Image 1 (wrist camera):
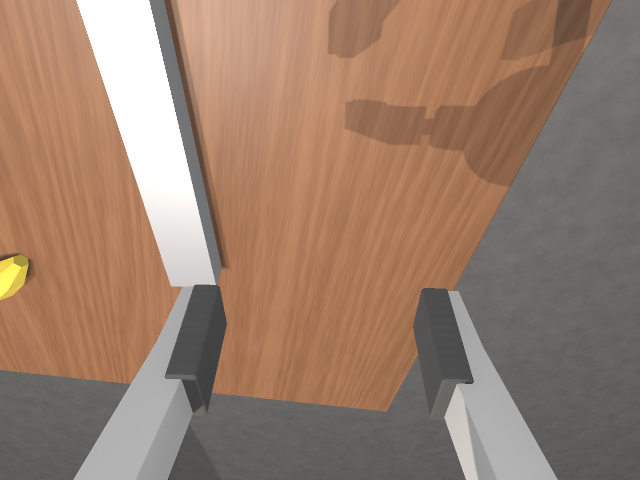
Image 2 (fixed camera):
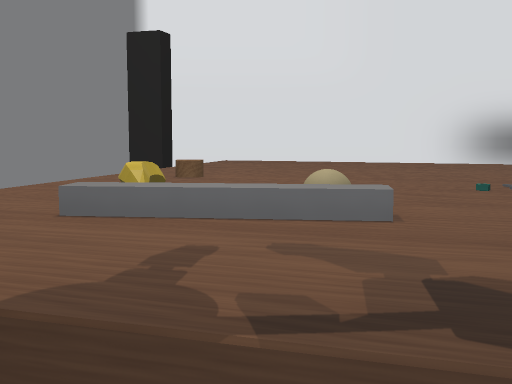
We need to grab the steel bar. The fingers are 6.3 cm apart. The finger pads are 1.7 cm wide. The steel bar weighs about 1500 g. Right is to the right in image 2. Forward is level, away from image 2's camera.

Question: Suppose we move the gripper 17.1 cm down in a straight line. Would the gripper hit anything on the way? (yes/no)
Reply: yes
